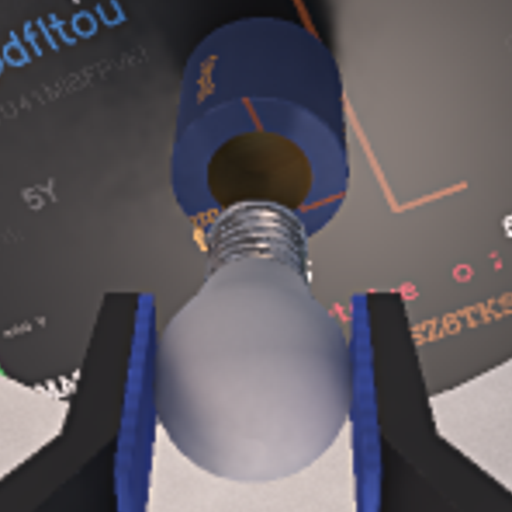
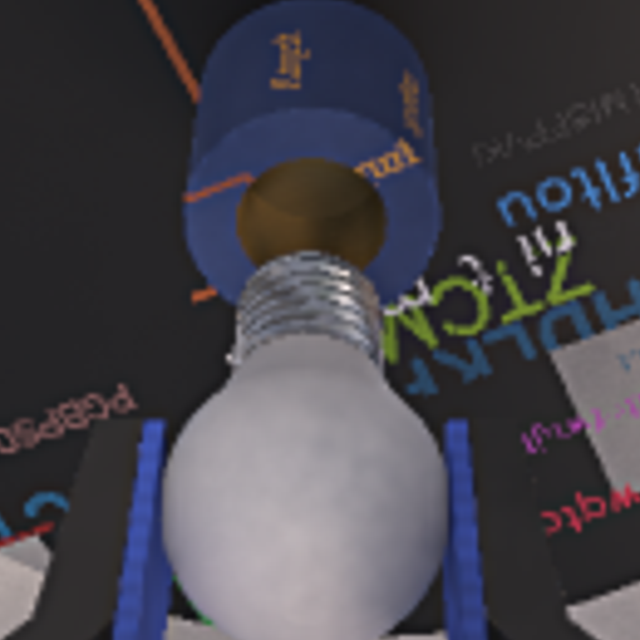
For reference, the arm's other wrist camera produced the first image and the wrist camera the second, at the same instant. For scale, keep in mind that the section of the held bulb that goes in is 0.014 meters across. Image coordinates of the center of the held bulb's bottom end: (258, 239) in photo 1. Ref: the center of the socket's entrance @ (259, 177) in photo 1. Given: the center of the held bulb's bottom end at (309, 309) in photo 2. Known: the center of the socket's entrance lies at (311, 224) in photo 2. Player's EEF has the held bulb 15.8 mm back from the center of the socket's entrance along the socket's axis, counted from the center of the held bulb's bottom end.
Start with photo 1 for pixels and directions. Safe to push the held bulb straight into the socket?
Yes. It's lined up and straight, so push it straight in.
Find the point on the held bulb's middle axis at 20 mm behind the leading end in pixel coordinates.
(254, 330)
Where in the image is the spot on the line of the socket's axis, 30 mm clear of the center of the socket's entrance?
(256, 302)
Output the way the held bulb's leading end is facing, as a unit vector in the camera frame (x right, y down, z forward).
[0.01, -0.56, 0.83]
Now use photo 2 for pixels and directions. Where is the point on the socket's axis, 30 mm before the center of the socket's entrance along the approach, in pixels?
(307, 399)
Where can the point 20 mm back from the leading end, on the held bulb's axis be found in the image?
(307, 439)
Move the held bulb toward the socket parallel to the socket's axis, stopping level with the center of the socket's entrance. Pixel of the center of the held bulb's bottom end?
(311, 222)
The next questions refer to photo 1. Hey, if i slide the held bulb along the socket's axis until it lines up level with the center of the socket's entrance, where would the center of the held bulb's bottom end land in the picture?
(259, 178)
